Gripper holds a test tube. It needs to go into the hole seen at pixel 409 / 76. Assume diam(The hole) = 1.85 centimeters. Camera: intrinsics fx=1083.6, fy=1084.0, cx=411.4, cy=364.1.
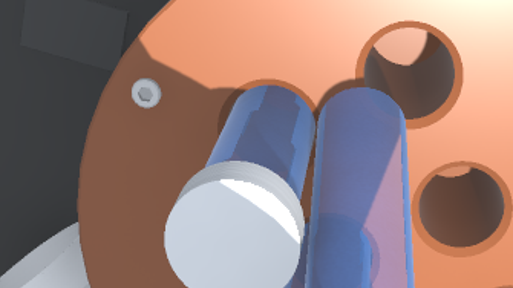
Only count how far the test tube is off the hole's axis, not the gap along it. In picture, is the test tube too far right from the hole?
No

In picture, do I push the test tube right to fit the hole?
Yes

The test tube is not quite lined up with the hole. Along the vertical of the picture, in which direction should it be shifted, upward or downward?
Upward

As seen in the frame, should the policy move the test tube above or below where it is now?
Above

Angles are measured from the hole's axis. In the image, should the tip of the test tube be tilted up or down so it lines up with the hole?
down
